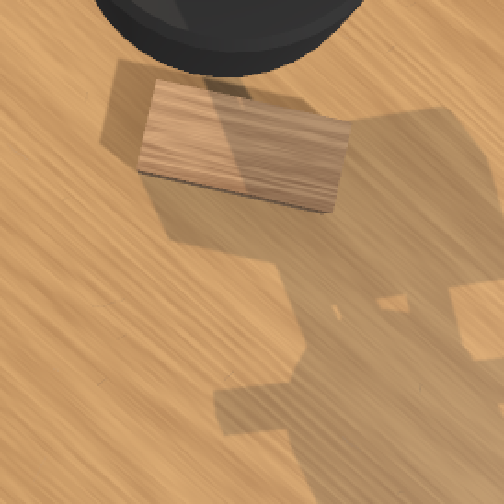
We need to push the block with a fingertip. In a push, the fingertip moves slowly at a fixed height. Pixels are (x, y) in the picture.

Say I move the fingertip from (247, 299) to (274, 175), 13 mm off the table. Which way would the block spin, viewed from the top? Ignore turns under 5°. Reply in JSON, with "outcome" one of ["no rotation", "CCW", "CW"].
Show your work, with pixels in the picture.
In the picture, it goes mostly up.
The center of mass is at (241, 148).
The push's line passes right of the center of mass.
Pushing up, right of the center of mass, turns it counterclockwise.
Answer: {"outcome": "CCW"}
